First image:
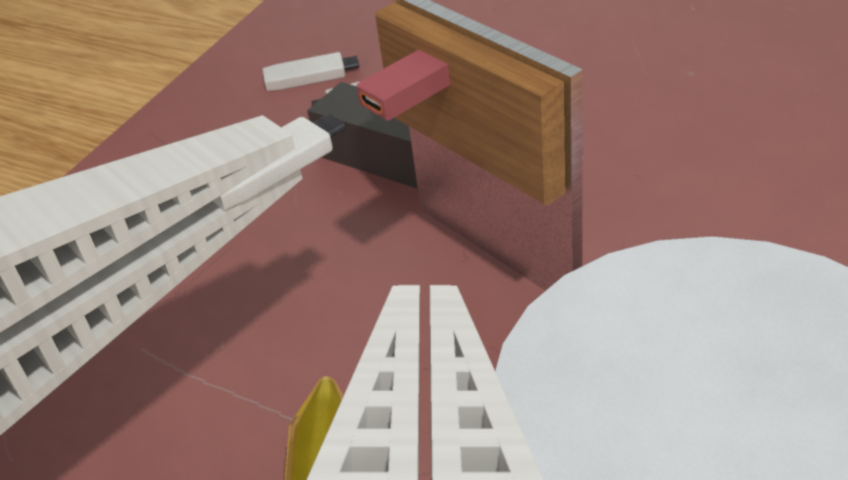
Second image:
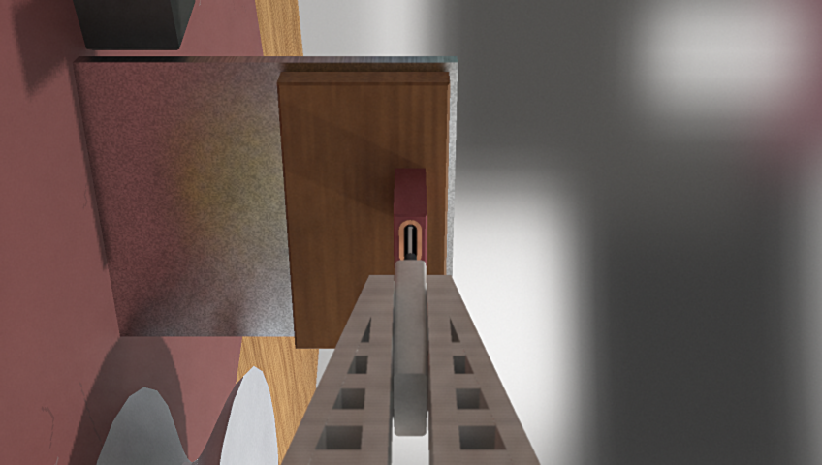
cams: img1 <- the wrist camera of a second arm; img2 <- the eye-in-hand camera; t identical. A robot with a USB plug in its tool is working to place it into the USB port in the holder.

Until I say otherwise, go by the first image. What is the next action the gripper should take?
It's lined up and straight, so slide it straight in.
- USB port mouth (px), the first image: x=371, y=102
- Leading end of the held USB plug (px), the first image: x=337, y=121
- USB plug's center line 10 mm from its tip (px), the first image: x=308, y=138
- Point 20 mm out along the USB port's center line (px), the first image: x=314, y=135
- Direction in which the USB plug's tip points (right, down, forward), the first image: [0.75, -0.50, 0.44]
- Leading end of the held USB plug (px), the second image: x=410, y=271
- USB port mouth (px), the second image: x=410, y=242
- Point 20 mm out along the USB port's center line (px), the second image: x=410, y=293
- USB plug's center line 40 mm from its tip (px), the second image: x=410, y=400
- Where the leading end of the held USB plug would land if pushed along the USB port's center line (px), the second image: x=410, y=242
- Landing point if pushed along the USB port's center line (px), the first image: x=370, y=102
